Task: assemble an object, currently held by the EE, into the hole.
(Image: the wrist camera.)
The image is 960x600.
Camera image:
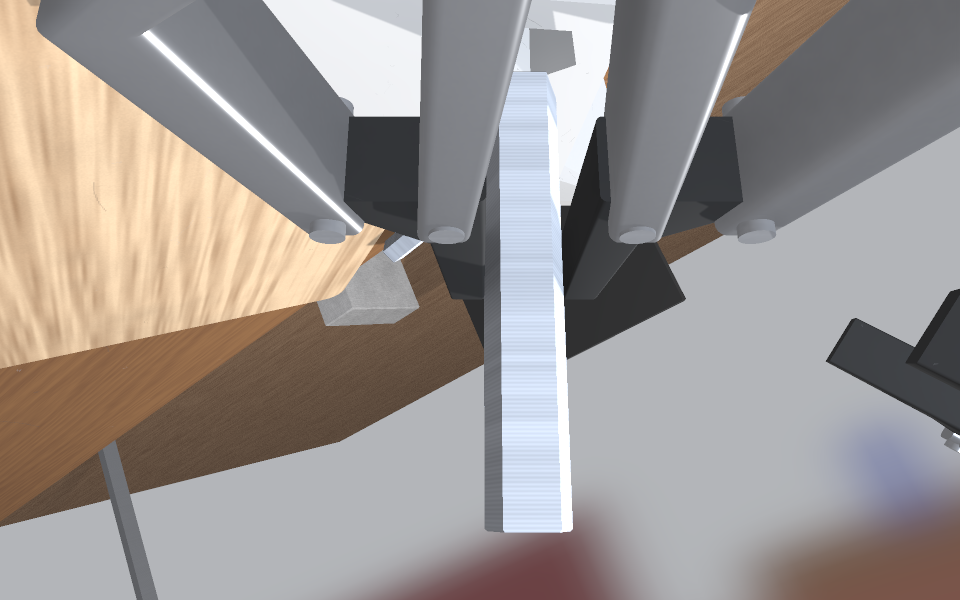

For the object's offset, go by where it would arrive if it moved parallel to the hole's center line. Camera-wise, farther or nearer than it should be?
Nearer
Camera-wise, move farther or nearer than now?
Farther
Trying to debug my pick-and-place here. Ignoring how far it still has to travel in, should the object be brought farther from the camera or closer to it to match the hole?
Farther
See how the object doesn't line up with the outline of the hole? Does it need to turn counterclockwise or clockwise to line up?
clockwise
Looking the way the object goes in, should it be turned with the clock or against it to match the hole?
With it
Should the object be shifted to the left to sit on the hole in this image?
No
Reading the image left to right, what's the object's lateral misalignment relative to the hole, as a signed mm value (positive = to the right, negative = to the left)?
-3.6 mm
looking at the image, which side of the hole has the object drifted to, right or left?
left
